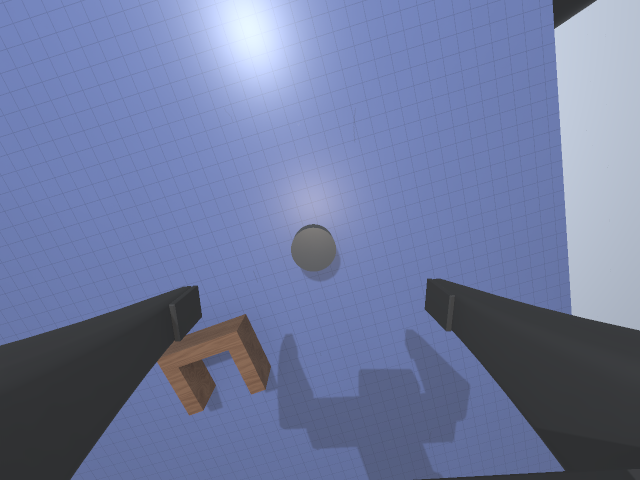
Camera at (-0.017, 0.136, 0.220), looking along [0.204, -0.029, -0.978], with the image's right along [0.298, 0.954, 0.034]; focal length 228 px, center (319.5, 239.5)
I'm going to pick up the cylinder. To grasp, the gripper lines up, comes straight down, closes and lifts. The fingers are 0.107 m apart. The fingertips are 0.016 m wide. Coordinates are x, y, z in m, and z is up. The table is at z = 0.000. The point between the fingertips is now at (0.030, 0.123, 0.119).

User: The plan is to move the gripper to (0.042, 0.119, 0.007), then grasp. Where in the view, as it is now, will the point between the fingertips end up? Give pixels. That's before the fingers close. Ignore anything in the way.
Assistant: (313, 258)

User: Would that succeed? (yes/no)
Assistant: yes

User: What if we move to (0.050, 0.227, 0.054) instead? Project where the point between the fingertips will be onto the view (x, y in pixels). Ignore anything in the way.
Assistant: (452, 242)

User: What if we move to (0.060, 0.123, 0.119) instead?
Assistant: (332, 349)
